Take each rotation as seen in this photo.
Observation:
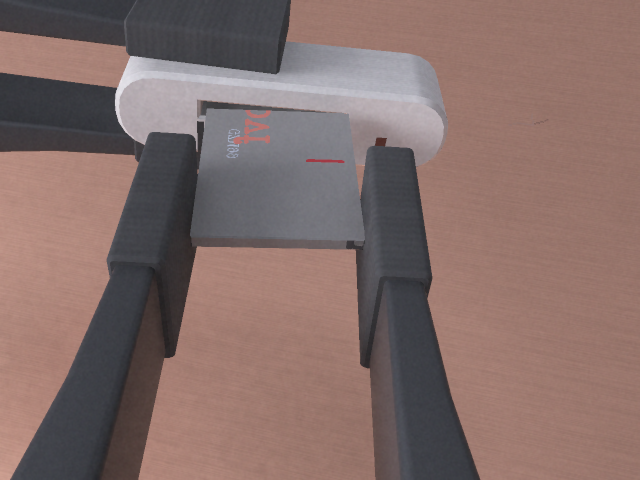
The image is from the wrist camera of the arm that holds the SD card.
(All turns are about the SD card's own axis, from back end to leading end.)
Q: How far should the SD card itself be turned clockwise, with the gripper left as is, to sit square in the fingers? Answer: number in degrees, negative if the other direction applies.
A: 0
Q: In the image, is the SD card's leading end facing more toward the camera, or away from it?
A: away
